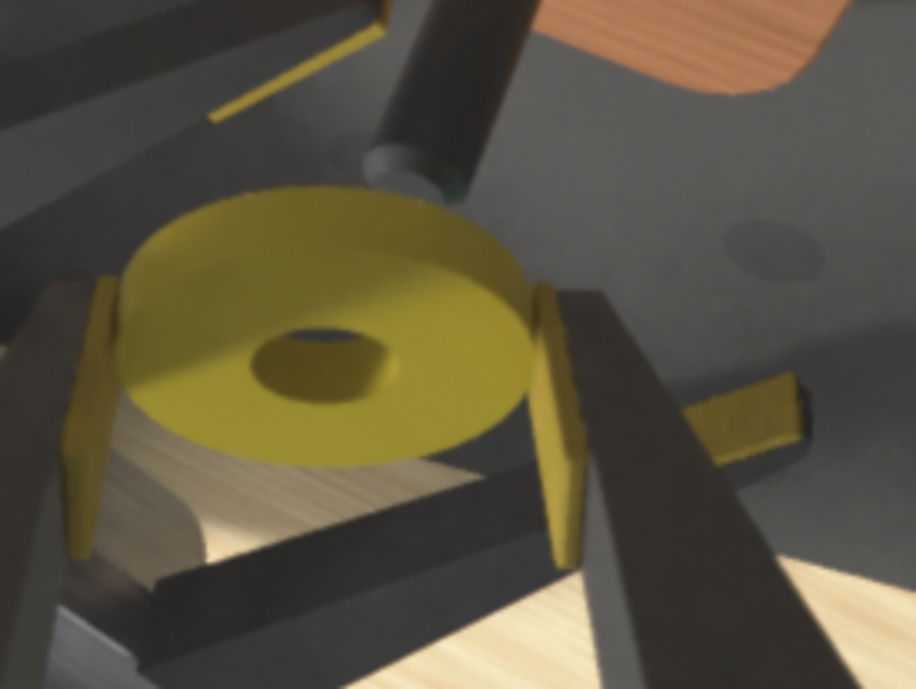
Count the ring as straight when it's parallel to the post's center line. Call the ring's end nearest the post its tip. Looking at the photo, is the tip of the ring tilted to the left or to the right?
To the left.

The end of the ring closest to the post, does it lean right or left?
It leans left.

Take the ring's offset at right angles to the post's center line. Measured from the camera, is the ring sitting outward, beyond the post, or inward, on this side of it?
Inward

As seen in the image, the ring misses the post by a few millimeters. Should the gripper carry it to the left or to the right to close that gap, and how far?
To the right, 2.6 mm

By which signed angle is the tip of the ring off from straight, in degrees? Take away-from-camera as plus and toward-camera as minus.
+5°

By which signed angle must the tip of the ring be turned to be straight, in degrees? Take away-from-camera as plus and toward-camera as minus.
-5°

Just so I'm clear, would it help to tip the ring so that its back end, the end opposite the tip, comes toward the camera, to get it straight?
No
